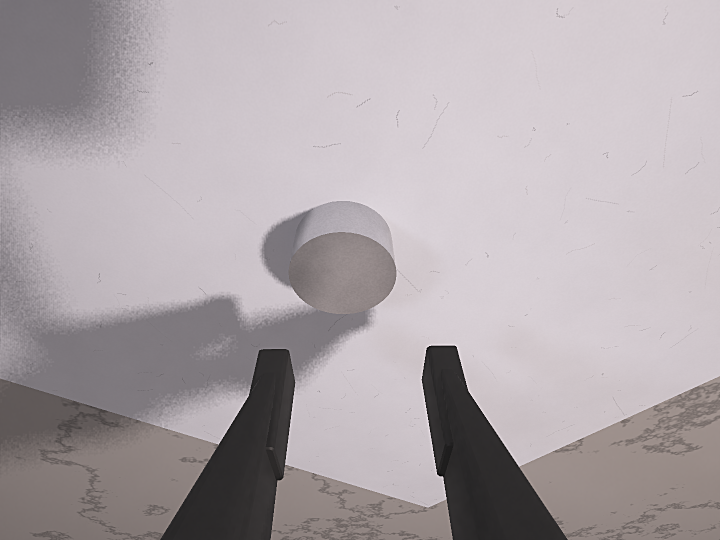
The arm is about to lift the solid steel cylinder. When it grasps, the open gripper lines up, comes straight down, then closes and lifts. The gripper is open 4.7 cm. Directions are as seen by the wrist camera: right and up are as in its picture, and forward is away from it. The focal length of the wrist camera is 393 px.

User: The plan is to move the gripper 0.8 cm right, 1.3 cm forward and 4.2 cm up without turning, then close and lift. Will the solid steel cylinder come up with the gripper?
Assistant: No
